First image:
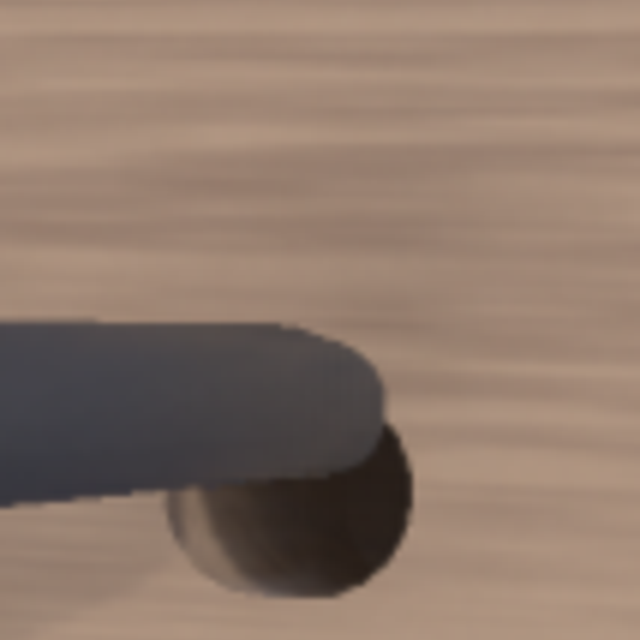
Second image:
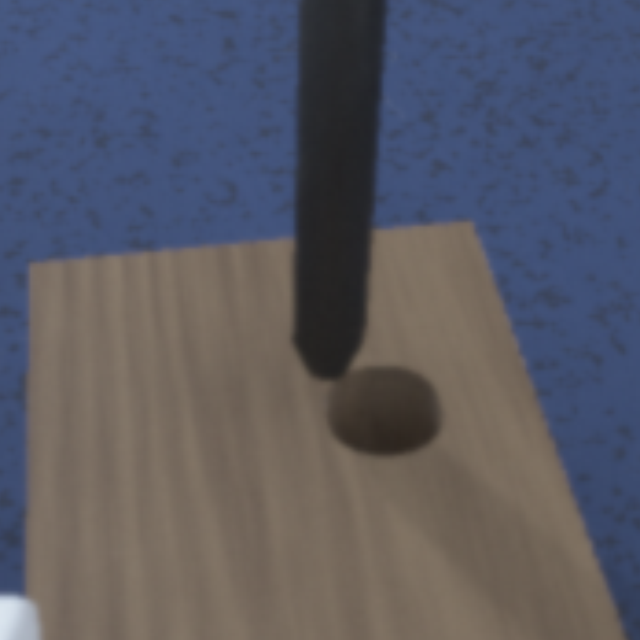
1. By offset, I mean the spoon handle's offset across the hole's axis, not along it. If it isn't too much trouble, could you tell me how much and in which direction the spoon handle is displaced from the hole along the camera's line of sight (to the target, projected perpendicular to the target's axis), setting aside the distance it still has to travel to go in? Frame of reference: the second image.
2.4 mm away from the camera
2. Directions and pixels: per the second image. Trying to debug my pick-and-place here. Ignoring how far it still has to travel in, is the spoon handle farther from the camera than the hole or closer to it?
Farther
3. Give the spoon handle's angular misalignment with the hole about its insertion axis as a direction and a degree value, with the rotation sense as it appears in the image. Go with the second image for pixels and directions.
clockwise 17 deg
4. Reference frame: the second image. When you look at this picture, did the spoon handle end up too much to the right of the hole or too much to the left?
left
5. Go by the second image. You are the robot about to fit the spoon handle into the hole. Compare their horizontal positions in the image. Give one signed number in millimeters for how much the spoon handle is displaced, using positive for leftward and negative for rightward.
+5.5 mm
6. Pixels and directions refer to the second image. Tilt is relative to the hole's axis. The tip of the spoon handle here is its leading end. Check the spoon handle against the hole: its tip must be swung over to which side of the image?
Right
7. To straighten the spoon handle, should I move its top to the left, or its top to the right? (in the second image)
Top to the left
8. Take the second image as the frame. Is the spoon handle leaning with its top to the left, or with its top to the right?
Top to the right
